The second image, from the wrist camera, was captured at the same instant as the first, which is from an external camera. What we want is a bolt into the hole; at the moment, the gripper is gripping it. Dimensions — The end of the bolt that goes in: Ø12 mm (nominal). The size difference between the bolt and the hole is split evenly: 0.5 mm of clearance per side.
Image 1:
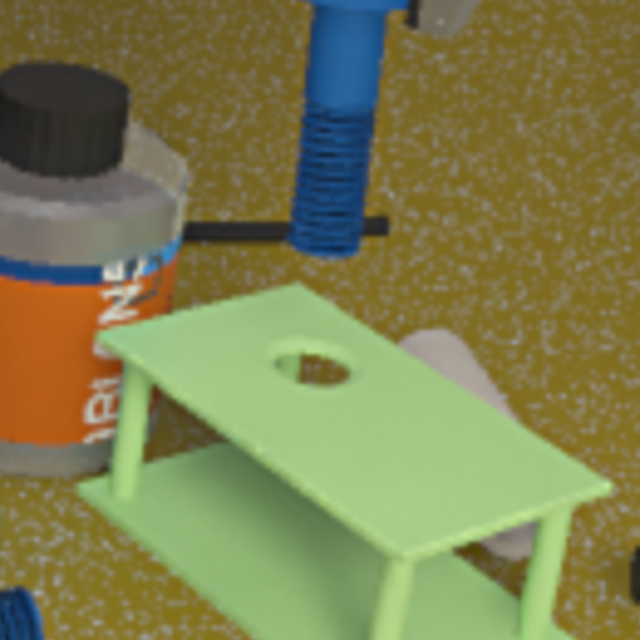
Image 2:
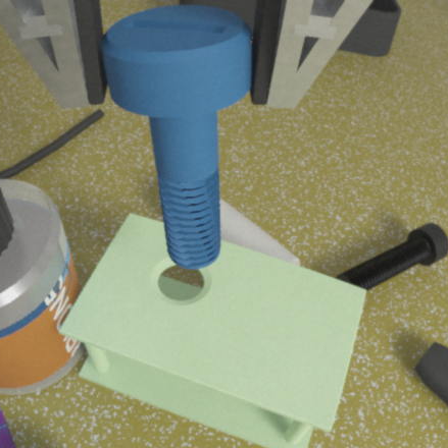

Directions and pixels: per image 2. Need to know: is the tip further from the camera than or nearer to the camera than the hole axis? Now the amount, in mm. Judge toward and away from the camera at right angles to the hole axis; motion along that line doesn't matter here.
Nearer, 10.1 mm
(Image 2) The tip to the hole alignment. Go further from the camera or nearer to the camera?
Further
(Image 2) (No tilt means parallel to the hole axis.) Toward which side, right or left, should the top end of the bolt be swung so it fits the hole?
right
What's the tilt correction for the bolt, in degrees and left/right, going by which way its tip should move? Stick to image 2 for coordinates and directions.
4.4° left
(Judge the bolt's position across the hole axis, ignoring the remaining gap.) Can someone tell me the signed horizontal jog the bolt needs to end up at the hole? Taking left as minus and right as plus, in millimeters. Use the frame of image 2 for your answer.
-3.1 mm
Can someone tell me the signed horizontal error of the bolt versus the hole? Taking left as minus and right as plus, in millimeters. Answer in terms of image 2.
+3.1 mm
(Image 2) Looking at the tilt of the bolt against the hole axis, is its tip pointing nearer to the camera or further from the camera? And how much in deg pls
Nearer, 4.0°
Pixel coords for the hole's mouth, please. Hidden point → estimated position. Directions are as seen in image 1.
x=313, y=362
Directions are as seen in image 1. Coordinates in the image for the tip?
x=323, y=246
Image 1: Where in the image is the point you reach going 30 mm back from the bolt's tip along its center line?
x=344, y=64
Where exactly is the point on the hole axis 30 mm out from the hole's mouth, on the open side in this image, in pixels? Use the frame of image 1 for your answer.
x=339, y=197
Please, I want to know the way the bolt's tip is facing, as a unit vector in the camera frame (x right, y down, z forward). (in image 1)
[-0.09, 0.97, 0.22]
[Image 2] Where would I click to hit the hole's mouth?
x=180, y=279
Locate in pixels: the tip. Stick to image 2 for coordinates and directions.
x=194, y=250
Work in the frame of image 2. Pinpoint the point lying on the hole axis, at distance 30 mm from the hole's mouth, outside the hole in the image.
x=181, y=204
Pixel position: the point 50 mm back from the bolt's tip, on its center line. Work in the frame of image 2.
x=175, y=36
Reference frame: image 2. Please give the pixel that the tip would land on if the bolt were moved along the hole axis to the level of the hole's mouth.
x=192, y=310
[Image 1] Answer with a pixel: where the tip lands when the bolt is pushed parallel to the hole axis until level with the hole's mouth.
x=301, y=390
